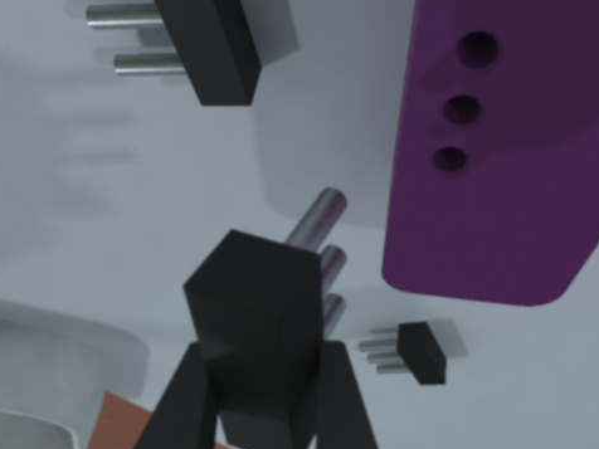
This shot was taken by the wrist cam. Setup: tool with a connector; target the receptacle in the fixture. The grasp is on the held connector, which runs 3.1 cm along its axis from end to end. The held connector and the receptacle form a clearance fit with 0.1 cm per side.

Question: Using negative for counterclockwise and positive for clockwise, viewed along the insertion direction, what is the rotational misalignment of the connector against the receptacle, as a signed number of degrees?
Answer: -5°
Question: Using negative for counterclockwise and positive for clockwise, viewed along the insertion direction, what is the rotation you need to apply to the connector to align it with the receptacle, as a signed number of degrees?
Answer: +5°
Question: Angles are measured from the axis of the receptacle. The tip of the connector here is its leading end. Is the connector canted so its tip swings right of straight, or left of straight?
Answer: Right
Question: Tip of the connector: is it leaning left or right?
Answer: Right.
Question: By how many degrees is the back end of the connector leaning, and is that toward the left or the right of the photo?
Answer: 16°, toward the left.
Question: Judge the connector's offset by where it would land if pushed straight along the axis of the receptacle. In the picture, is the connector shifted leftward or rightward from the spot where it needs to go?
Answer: It's shifted leftward.
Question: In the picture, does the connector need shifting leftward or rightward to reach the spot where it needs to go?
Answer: It needs shifting rightward.
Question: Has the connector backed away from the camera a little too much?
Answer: Yes
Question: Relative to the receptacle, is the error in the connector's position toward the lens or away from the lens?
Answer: Away from the lens
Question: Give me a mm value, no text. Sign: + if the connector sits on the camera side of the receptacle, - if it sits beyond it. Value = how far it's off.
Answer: -15.0
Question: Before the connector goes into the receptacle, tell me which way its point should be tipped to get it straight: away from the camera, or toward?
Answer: Toward
